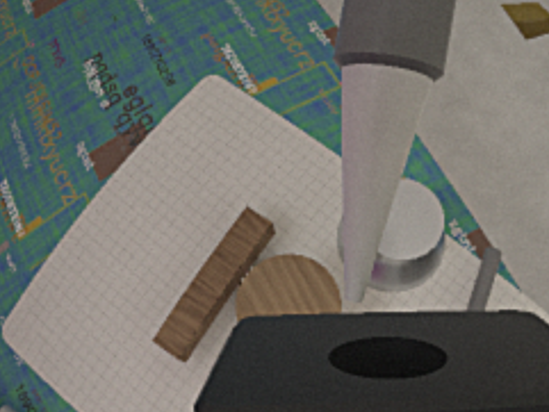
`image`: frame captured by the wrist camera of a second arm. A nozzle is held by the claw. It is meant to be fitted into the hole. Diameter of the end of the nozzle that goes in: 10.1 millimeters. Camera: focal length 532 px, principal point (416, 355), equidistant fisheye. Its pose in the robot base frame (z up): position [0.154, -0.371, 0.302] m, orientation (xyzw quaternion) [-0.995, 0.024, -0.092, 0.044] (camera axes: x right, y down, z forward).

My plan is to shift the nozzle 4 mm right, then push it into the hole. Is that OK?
No. Tilt the nozzle's back end 7° left, pivoting on its tip. Then make that move, and push it straight in.

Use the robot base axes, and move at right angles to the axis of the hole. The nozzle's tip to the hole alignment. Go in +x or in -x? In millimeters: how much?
+x, 4 mm

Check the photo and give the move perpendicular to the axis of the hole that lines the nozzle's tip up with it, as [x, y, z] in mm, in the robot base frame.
[4.0, -0.3, 0.6]

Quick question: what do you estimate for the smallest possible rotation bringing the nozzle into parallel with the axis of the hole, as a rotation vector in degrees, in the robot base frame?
[1, -3, 7]

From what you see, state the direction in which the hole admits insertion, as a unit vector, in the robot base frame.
[0.00, -0.90, -0.43]
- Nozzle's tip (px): (353, 300)
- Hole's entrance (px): (388, 355)
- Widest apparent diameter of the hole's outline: 119 px
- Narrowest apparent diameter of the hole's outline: 43 px
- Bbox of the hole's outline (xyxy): [328, 336, 447, 379]
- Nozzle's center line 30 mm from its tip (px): (392, 41)
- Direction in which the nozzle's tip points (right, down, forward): [-0.15, 0.94, 0.31]
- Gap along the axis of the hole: 7 mm
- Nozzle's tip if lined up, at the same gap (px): (388, 300)
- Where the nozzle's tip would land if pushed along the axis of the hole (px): (354, 355)
